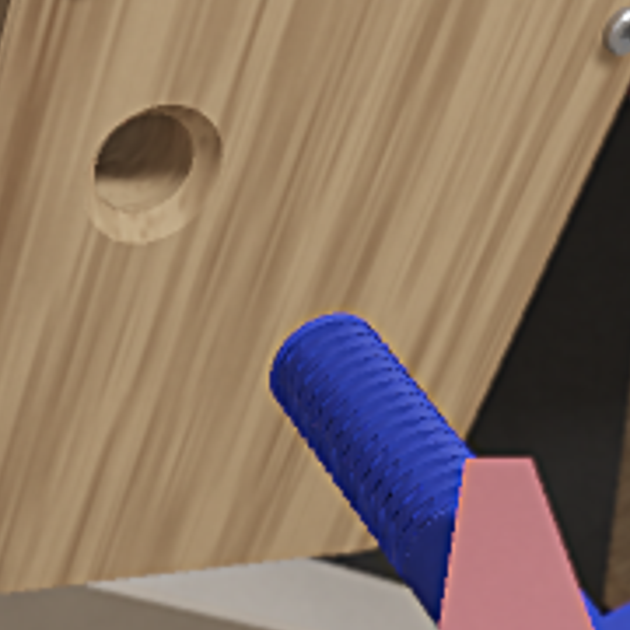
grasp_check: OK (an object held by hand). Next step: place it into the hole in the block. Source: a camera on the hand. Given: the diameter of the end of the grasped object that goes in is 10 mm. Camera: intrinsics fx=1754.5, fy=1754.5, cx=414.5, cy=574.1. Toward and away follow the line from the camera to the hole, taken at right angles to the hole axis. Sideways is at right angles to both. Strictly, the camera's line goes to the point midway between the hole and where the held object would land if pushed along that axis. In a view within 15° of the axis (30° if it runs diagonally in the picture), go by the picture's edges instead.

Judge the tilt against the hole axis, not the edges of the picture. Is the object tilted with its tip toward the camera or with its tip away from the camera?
It's tilted 6° with its tip away from the camera.
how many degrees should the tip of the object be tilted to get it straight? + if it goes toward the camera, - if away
+6°
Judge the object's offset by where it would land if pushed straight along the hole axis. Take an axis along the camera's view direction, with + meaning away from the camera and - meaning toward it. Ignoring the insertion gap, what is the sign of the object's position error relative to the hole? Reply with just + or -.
-
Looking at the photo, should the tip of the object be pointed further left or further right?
It should be pointed further left.
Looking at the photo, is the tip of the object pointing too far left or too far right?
It's pointing too far right.
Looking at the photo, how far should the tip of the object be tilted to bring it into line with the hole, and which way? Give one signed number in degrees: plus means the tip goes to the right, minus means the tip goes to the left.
-4°
